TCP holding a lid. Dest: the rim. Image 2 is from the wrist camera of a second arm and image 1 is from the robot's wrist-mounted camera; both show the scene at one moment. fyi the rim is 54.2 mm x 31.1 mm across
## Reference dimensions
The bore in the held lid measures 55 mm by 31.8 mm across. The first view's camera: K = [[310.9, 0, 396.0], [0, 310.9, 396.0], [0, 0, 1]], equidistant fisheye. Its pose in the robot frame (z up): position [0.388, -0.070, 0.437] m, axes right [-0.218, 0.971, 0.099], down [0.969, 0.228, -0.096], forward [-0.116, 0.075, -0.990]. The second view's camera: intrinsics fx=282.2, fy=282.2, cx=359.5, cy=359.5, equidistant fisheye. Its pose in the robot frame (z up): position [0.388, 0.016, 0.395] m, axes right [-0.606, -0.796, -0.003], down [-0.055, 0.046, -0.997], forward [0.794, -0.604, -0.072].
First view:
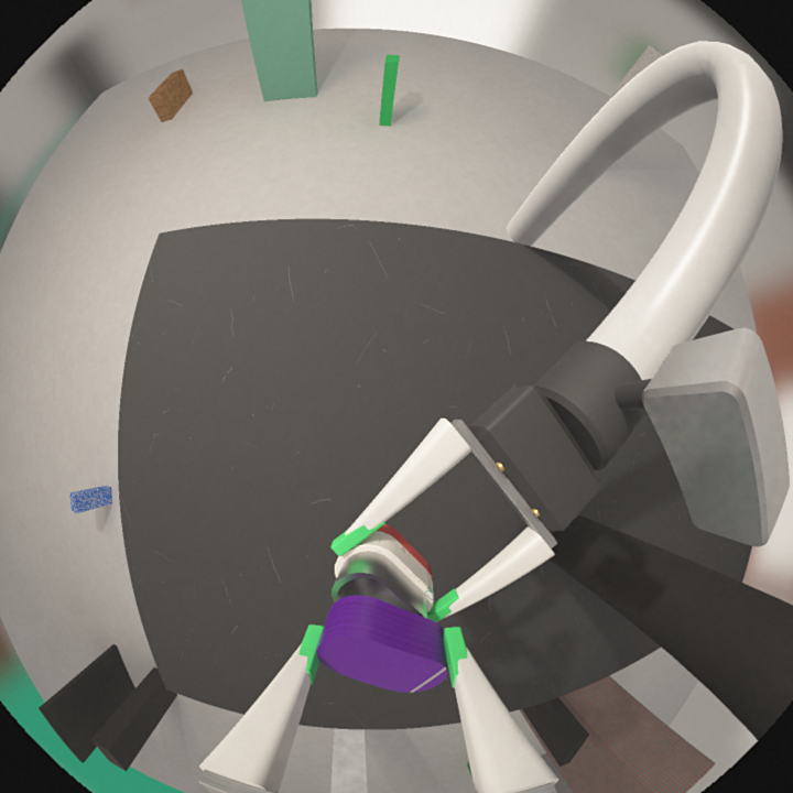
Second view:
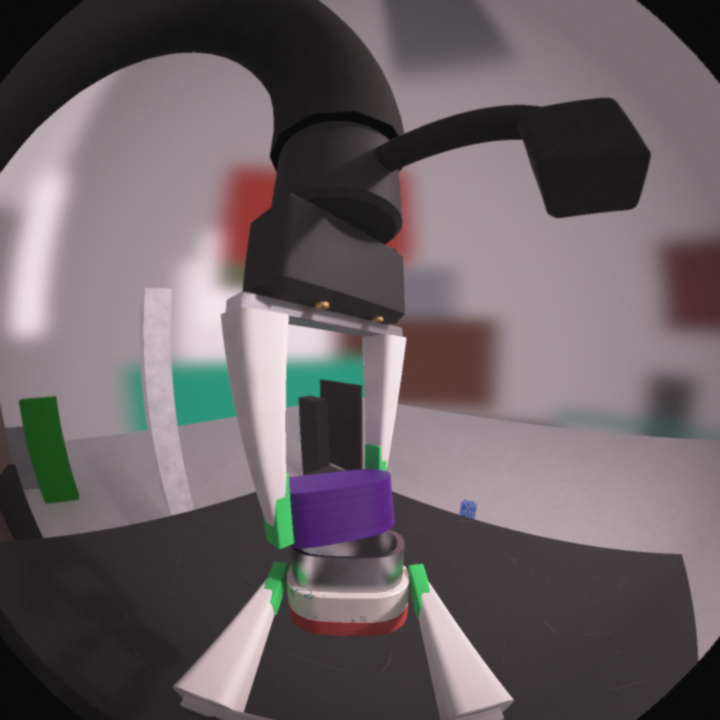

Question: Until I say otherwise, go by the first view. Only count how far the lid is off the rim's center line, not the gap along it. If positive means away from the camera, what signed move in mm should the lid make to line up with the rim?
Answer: -3.9 mm

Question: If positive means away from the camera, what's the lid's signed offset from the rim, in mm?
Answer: +3.9 mm

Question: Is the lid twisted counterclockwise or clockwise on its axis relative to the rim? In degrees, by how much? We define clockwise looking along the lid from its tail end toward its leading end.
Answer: 20° counterclockwise

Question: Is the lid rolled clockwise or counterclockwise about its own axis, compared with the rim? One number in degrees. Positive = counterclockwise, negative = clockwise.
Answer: 20

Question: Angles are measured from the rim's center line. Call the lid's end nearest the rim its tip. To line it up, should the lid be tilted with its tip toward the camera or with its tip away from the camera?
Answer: Tilt it 6° with its tip away from the camera.

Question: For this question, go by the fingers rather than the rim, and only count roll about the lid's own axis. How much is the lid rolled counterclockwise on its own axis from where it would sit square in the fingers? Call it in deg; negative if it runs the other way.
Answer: -30
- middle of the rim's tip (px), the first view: (380, 612)
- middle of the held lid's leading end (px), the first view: (386, 628)
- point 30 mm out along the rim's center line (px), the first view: (372, 655)
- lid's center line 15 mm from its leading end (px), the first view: (384, 651)
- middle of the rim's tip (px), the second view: (347, 541)
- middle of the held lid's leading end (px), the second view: (334, 528)
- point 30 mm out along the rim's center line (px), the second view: (346, 484)
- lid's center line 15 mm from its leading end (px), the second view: (331, 500)
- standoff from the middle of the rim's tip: 7.1 mm
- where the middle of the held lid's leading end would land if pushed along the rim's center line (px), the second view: (334, 541)
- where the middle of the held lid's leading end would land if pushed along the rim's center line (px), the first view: (387, 618)
